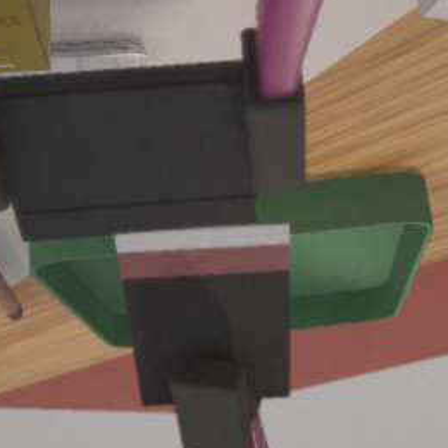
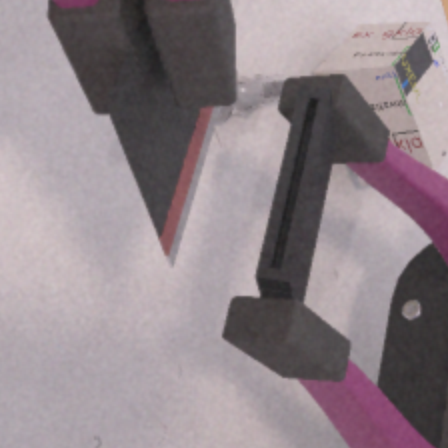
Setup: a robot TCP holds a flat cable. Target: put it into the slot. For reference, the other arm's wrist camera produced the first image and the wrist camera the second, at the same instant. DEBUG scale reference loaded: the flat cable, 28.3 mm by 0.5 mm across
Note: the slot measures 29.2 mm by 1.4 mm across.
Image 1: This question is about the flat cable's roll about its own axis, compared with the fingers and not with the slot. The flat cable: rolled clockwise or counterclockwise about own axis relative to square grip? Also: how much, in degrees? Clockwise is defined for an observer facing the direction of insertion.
Clockwise, 15°
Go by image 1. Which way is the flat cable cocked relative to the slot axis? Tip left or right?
Right
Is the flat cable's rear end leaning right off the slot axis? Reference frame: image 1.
No
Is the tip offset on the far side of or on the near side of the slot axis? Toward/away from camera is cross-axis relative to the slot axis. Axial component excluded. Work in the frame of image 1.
Far side
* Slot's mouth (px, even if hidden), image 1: [141, 220]
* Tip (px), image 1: [202, 228]
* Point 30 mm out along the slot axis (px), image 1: [168, 360]
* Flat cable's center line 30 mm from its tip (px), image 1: [212, 353]
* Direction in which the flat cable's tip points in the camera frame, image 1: [0.00, -0.80, -0.61]
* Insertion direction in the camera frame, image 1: [-0.04, -0.79, -0.61]
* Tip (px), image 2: [198, 175]
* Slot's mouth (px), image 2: [295, 178]
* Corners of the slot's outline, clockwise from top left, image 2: [309, 96], [317, 97], [279, 267], [270, 266]
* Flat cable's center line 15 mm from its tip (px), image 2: [184, 124]
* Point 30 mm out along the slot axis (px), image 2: [281, 85]
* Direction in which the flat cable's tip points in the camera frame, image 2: [-0.02, 0.54, 0.84]
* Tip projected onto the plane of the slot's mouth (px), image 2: [209, 209]
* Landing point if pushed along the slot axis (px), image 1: [193, 167]
